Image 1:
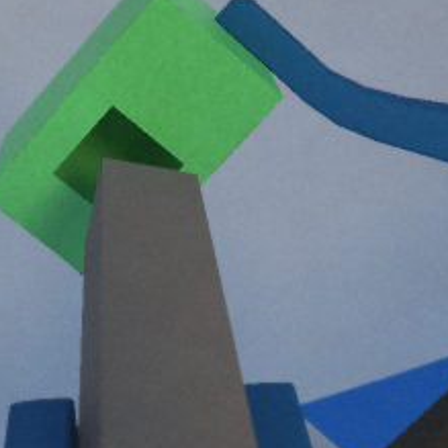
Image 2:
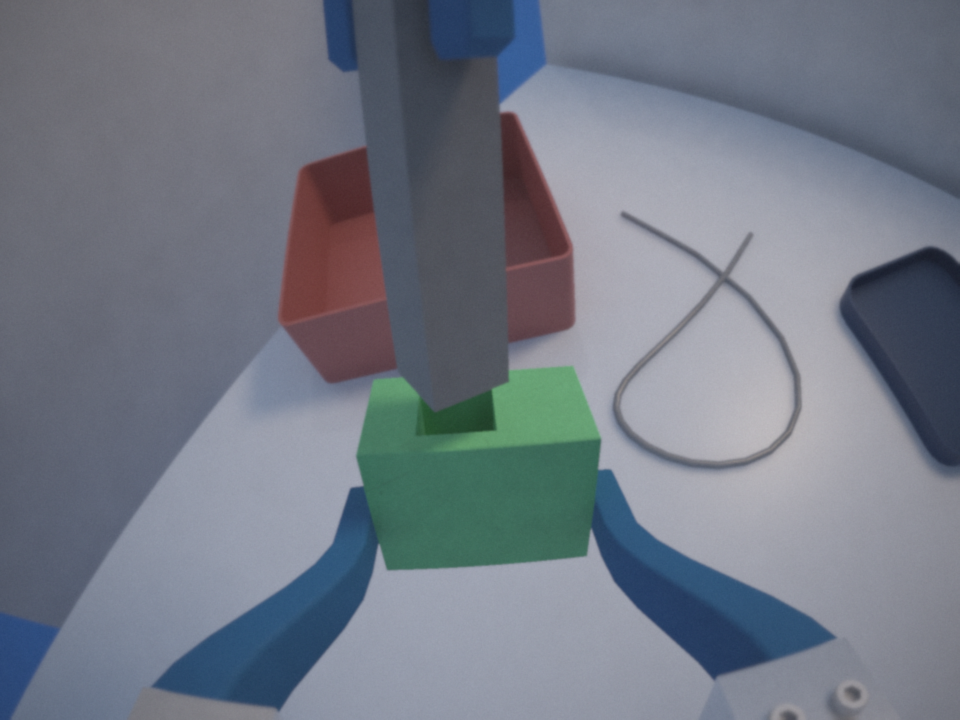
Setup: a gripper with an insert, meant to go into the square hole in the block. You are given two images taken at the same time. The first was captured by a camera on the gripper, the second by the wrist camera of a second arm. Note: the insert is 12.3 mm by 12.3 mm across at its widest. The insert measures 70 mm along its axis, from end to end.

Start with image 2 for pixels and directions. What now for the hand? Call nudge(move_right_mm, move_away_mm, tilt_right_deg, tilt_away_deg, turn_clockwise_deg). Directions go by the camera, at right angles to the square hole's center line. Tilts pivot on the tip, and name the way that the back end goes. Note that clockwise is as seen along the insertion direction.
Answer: nudge(0.1, 3.9, 0, 2, 29)
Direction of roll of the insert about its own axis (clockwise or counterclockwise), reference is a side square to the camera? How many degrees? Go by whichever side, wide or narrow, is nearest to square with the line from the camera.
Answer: 26 degrees counterclockwise
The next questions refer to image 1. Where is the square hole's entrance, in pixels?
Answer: (118, 168)
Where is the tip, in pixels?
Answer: (140, 209)
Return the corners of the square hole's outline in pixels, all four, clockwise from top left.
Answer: (112, 105), (184, 164), (123, 230), (52, 173)
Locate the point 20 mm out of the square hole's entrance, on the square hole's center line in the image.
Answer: (114, 224)
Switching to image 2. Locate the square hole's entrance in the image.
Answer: (455, 410)
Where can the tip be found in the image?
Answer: (451, 377)
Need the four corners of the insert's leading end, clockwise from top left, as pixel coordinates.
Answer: (397, 372), (466, 347), (509, 382), (434, 412)
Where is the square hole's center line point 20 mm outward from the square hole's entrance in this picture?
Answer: (445, 297)
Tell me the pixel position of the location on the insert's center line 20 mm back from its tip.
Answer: (440, 250)
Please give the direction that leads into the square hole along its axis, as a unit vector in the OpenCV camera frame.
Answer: [0.06, 0.86, 0.50]
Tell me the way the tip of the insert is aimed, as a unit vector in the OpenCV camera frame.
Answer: [0.05, 0.84, 0.54]
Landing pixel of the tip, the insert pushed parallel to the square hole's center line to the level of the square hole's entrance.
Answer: (456, 424)
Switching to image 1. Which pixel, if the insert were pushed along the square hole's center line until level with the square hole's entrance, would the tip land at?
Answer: (140, 186)
